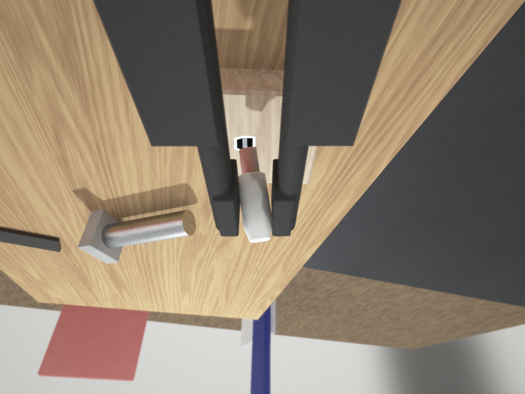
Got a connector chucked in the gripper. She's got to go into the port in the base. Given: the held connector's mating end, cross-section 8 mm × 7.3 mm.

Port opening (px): (244, 144)
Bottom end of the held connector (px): (247, 151)
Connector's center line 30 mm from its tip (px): (257, 219)
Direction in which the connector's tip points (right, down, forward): [-0.14, -0.95, 0.28]
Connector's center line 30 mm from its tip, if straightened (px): (243, 210)
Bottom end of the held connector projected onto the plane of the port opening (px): (249, 128)

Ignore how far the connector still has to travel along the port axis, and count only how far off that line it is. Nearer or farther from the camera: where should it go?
farther

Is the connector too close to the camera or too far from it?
Too close

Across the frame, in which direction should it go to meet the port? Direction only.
left

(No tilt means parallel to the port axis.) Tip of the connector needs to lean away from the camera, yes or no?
Yes
